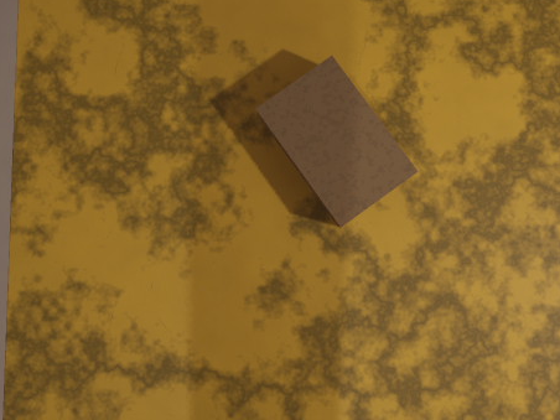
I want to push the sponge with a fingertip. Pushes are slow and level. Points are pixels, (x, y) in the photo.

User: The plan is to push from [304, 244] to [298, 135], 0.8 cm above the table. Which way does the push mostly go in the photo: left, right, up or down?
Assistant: up

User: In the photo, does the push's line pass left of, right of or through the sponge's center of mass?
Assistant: Left of it

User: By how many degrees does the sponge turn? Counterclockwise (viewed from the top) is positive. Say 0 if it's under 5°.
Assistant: -15
